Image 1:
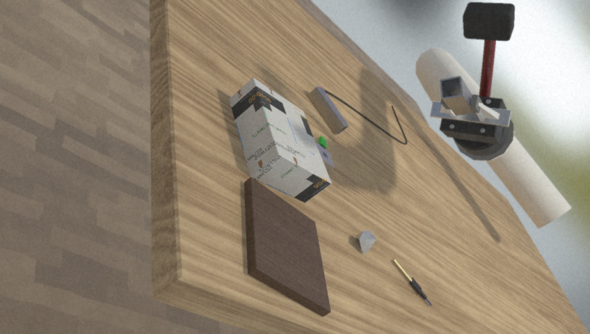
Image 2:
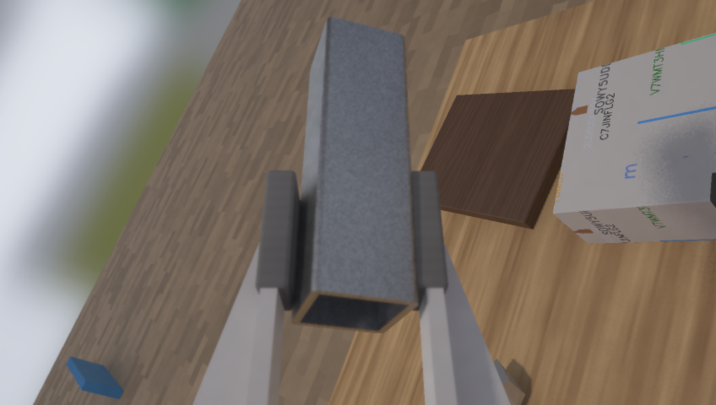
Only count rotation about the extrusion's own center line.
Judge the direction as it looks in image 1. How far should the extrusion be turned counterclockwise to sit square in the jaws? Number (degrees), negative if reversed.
-17
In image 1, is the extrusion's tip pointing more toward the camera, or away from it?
toward
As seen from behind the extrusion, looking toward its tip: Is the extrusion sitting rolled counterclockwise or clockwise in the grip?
clockwise
